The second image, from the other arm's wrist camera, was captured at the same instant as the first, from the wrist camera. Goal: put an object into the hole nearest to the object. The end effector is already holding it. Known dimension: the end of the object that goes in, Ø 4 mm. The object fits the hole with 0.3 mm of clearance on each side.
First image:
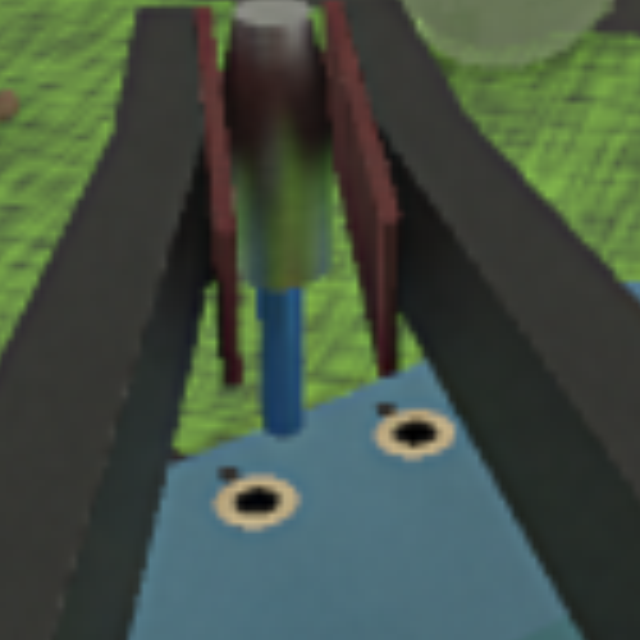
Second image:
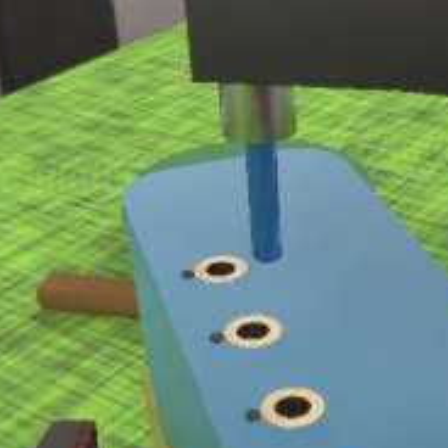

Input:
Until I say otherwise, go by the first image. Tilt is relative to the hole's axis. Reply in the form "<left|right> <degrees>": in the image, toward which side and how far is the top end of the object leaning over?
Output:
right 3
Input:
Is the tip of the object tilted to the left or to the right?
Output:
The tip is tilted to the left.
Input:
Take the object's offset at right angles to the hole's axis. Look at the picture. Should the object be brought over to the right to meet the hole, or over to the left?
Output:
left
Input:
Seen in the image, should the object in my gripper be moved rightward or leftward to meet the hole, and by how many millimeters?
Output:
Leftward, 3.1 mm
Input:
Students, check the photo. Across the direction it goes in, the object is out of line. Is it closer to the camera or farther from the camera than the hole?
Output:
Closer
